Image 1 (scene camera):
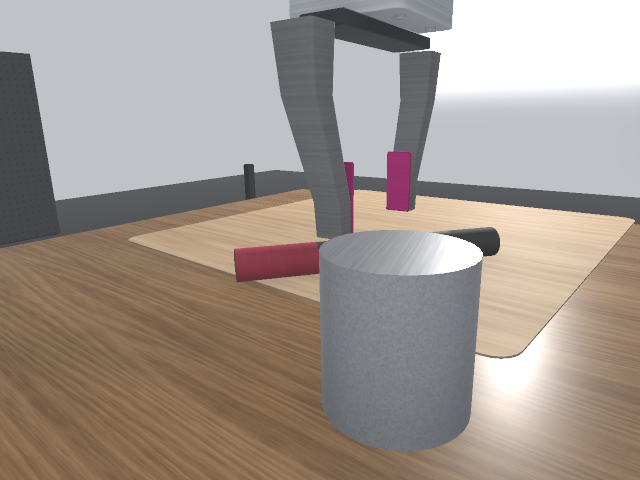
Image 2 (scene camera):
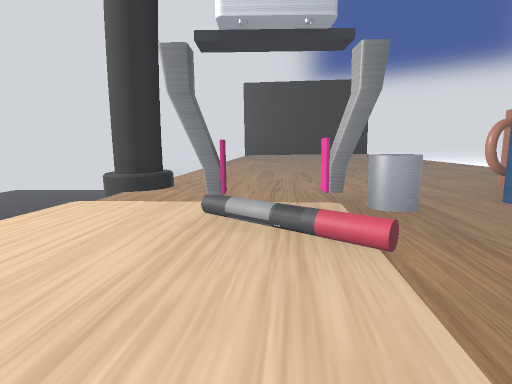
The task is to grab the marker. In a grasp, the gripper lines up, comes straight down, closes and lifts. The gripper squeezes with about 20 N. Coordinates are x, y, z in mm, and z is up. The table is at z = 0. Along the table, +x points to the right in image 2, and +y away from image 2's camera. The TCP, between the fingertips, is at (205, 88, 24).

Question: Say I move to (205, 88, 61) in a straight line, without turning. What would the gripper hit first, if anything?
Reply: Nothing
